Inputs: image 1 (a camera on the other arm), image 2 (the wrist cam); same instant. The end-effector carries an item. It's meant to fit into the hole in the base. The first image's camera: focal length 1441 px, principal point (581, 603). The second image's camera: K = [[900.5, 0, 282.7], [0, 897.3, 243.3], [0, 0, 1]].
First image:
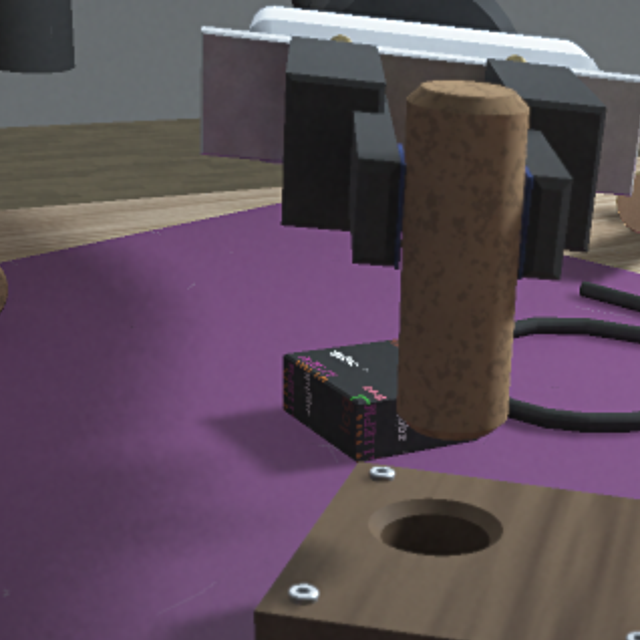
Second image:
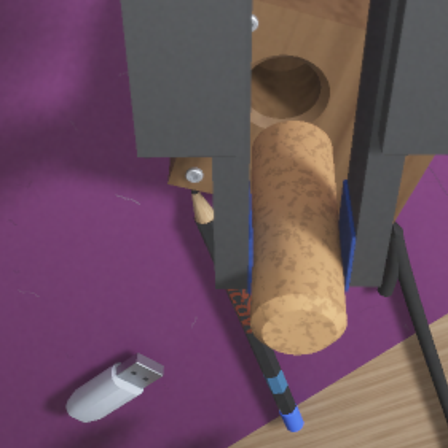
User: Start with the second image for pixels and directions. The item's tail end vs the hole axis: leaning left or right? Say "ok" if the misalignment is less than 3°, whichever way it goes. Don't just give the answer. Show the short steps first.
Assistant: Tip at (291, 145)
50 mm back along its center line: (299, 332)
If it were straight, that would be at (299, 332)
The difference has a component of 0.3 px left
At about 5.64 px/mm, that's 0.3 / 5.64 = 0.1 mm
Its tail end leans asin(0.1 / 50) = 0° that way
Answer: ok
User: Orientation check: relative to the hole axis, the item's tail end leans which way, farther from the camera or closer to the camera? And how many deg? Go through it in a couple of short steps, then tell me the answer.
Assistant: If it were straight, the item would be seen about 41° from end-on
It's seen about 41° from end-on
Its tail end leans 41 - 41 = 0°
Answer: 0°
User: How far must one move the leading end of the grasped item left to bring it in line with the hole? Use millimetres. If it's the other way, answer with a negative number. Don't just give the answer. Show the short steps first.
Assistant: Tip at (291, 145), hole at (282, 94)
Gap along the axis ≈ 17.6 mm
Pushed straight in, it lands at (289, 94)
Its miss has a component of 7.2 px right
Scale that way ≈ 4.39 px/mm
Offset = 7.2 / 4.39 = 1.6 mm
Answer: 1.6
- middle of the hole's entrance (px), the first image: (436, 526)
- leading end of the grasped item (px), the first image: (451, 424)
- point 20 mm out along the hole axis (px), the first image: (441, 409)
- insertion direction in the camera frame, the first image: [-0.09, 0.88, 0.47]
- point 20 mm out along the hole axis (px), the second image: (284, 153)
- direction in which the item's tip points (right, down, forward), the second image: [-0.02, -0.74, 0.67]
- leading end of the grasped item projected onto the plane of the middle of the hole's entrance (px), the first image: (446, 526)
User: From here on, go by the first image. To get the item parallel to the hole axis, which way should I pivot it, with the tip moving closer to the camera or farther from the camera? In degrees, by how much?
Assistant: 0°
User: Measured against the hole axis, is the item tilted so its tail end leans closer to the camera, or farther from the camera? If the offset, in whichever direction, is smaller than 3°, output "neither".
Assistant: neither
